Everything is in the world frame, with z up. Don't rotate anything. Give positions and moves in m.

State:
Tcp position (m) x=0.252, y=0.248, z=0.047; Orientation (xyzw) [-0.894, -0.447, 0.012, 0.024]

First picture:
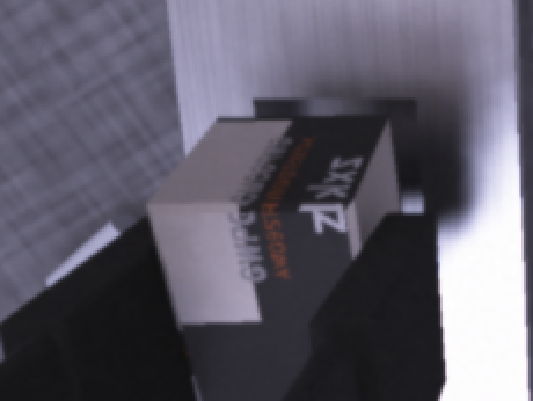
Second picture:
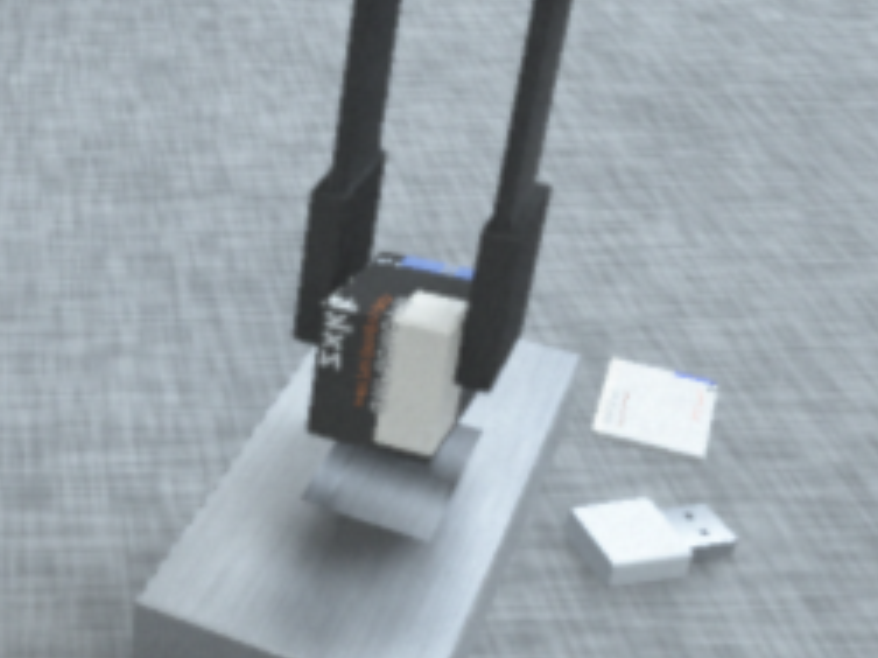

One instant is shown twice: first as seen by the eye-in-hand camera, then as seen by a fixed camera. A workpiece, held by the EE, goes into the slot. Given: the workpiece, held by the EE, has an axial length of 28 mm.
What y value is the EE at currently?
0.248 m

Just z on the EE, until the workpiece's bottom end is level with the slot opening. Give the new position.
x=0.252, y=0.248, z=0.034

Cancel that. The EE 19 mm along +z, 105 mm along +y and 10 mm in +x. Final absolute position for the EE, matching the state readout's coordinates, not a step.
x=0.262, y=0.353, z=0.066
